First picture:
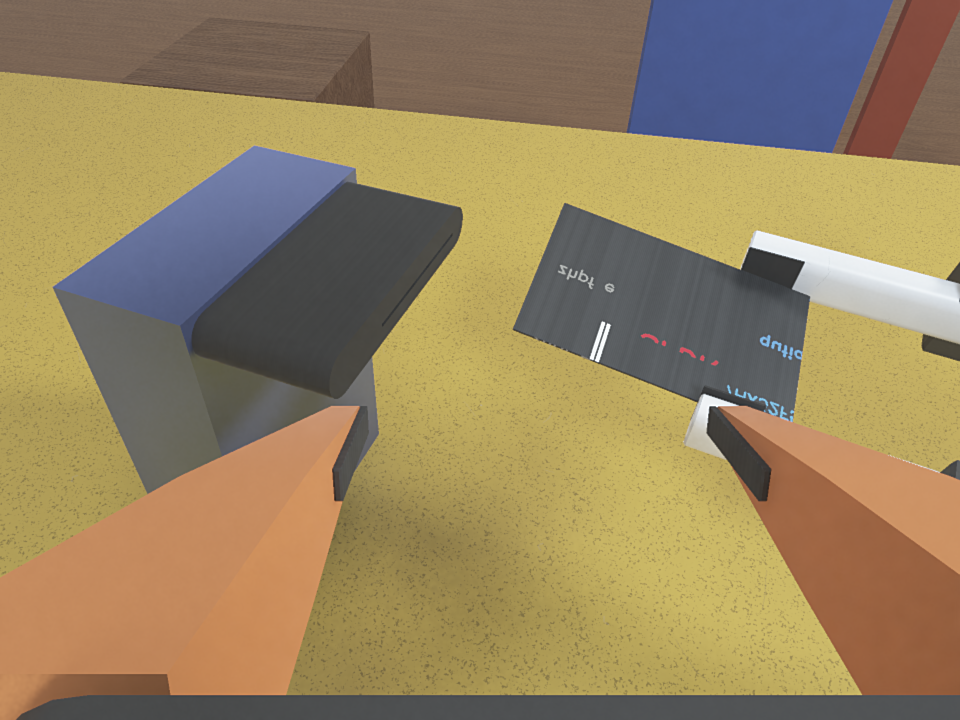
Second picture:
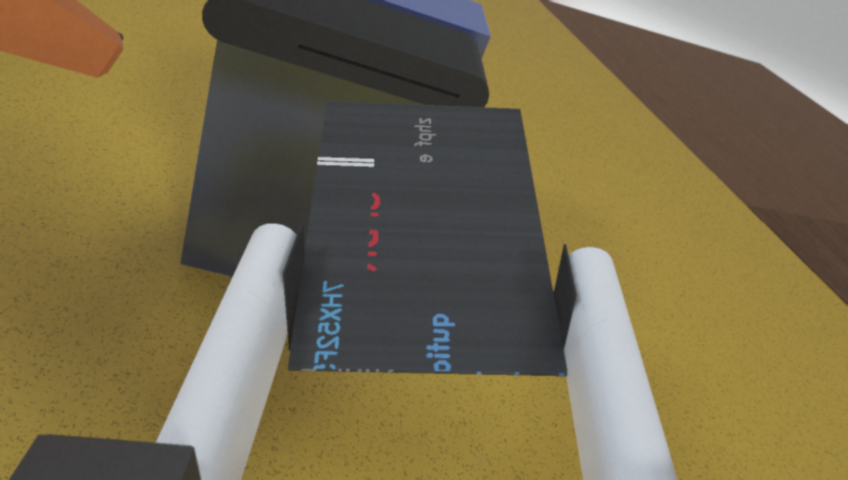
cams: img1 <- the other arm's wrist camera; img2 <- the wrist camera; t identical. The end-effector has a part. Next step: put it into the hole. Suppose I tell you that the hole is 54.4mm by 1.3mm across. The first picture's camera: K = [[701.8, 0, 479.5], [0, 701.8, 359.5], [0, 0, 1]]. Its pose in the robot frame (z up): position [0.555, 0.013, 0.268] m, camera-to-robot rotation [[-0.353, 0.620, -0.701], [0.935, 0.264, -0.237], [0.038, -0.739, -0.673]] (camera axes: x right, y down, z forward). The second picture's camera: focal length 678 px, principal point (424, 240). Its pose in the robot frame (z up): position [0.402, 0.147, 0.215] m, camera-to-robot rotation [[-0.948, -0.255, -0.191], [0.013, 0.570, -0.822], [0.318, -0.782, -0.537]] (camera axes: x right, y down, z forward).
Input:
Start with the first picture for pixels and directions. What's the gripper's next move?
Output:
Swing the part's rear end 7° toward the top of the picture and 10° nearer to the camera, pivoting on its leading end. Twist it 15° clockwise, as seen from its rear end. Move the part 1.33 cm toward the bottom of the picture and 0.47 cm nearer to the camera. Then guide it straight in.
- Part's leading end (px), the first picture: (539, 262)
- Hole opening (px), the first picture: (420, 276)
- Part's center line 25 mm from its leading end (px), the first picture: (614, 291)
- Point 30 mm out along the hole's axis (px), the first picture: (508, 298)
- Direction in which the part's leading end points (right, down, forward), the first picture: [-0.93, -0.37, 0.05]
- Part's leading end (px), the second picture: (424, 105)
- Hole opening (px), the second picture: (380, 71)
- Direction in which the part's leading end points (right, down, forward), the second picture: [-0.01, -0.73, 0.68]
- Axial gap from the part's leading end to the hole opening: 3.59 cm
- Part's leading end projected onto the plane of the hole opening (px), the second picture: (422, 60)
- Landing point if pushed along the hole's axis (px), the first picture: (434, 236)
